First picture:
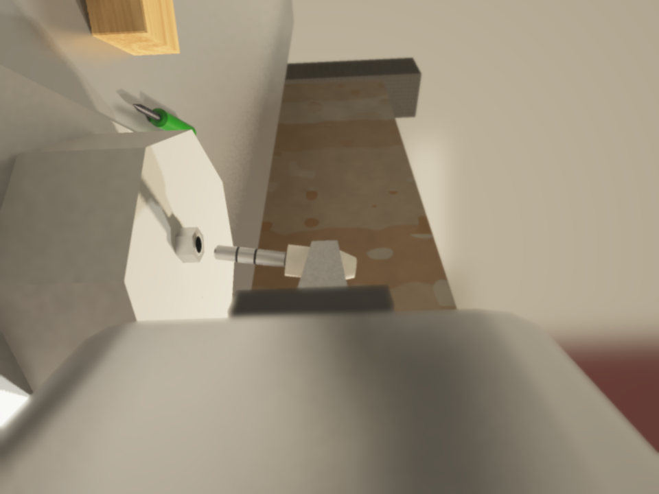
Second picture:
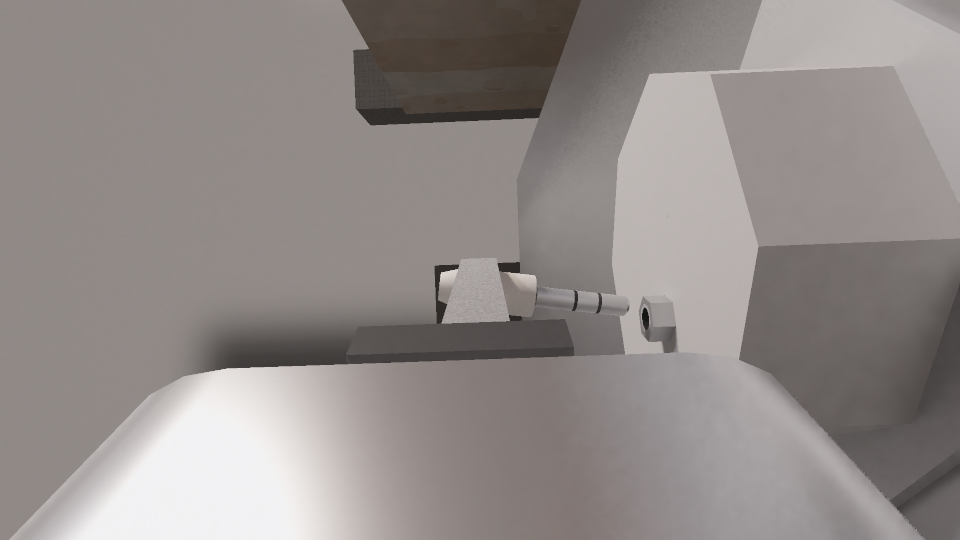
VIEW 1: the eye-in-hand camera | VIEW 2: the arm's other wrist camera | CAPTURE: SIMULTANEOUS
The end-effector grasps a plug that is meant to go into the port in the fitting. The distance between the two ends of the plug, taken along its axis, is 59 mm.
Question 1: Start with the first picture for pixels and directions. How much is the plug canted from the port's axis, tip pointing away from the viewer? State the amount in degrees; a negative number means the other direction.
-3
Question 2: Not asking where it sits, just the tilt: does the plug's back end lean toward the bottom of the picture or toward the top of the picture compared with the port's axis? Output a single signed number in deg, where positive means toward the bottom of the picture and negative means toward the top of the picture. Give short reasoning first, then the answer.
Tip at (215, 252)
50 mm back along its center line: (334, 265)
If it were straight, that would be at (335, 247)
The difference has a component of 18.1 px toward the bottom of the picture
At about 2.39 px/mm, that's 18.1 / 2.39 = 7.6 mm
Its back end leans asin(7.6 / 50) = 9° that way, so its tip points toward the top of the picture
Answer: 9
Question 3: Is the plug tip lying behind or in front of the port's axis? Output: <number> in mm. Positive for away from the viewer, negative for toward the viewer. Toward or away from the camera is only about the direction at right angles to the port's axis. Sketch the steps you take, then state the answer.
The first picture: tip at (215, 252), port at (198, 244)
The second picture: tip at (626, 306), port at (645, 318)
Let g be the gap along the axis, d the offset away from the first picture's camera, and s the offset downward in the first picture
s ≈ 3.3 mm
In the first picture it looks 6.4 mm out along the axis: 0.94 g + 0.35 d = 6.4
In the second picture it looks -4.1 mm across the axis (down is positive): -0.79 d - 0.61 s = -4.1
Solving: g = 5.8 mm, d = 2.6 mm
Answer: 2.6
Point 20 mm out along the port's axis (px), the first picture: (247, 242)
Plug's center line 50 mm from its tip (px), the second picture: (468, 289)
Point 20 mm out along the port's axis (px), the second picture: (581, 321)
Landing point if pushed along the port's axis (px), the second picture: (645, 305)
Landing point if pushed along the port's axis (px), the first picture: (201, 252)
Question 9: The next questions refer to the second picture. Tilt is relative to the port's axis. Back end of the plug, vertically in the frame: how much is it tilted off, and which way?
8°, up
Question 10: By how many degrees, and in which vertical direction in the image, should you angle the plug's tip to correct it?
8° up
